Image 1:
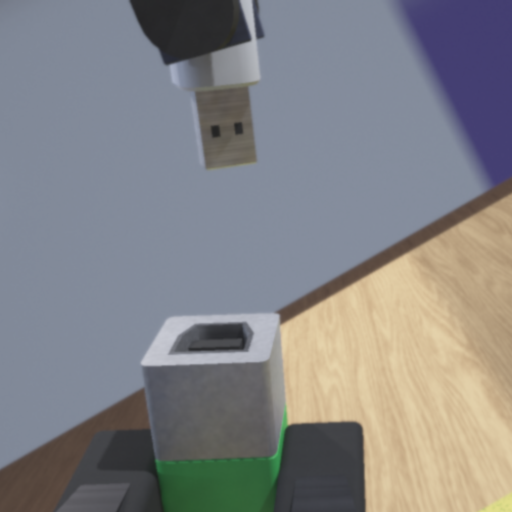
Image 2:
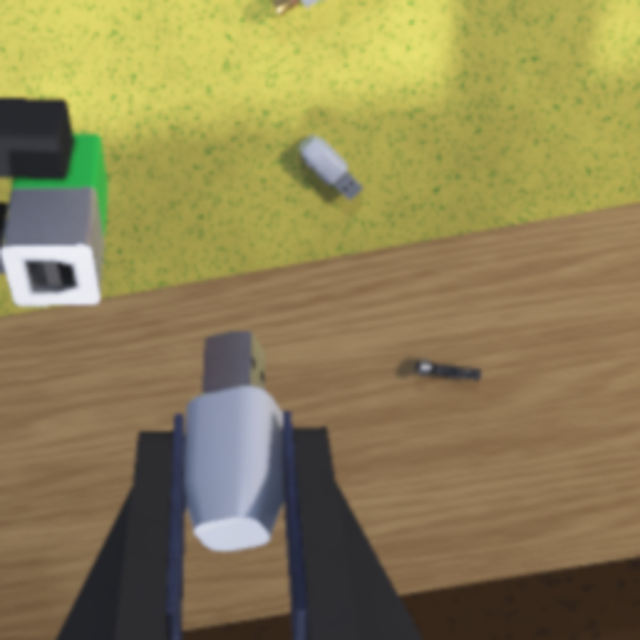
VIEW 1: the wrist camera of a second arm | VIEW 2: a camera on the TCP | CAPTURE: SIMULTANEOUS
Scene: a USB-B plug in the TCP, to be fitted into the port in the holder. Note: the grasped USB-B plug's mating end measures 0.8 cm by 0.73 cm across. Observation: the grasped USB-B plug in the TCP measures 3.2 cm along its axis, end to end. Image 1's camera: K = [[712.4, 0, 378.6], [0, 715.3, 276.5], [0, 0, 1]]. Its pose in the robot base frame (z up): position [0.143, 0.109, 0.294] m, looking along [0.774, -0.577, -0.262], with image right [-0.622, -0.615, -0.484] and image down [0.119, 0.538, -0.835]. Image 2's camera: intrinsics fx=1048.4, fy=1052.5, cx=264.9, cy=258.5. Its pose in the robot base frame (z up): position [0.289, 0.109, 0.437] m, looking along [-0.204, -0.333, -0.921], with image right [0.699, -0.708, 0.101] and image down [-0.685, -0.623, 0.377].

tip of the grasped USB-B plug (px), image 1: (226,162)
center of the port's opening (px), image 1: (214,337)
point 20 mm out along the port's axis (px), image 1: (197,181)
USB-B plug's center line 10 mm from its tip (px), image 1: (218,97)
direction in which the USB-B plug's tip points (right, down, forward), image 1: [0.05, 0.92, 0.38]
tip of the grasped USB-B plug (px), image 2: (236,345)
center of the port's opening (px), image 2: (51,276)
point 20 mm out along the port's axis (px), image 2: (39,377)
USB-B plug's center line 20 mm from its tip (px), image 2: (234,457)
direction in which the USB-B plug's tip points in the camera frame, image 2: [0.00, -0.75, 0.66]
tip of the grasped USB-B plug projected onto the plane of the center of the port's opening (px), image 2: (234,265)
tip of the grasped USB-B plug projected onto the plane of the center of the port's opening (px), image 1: (236,259)
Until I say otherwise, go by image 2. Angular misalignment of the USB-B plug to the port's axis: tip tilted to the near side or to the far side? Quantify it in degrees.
1.2° to the far side
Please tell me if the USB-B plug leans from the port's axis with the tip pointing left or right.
right
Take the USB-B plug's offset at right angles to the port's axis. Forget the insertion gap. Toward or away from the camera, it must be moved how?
Away from the camera
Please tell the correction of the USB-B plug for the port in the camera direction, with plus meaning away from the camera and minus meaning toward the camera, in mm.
+5.2 mm
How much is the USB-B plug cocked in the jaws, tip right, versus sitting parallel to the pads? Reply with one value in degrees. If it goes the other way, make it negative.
+2.1
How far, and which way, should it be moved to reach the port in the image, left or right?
30.0 mm left
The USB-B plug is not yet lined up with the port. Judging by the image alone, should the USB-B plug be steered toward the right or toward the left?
Toward the left
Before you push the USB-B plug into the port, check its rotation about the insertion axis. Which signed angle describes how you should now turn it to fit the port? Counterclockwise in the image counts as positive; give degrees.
-22.3°
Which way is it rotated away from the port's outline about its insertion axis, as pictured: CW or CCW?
CCW
